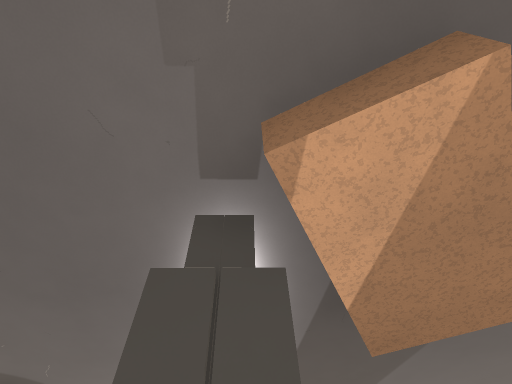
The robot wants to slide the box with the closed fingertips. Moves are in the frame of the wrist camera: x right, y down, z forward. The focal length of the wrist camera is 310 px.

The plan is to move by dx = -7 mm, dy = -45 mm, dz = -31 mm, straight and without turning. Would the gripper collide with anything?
No
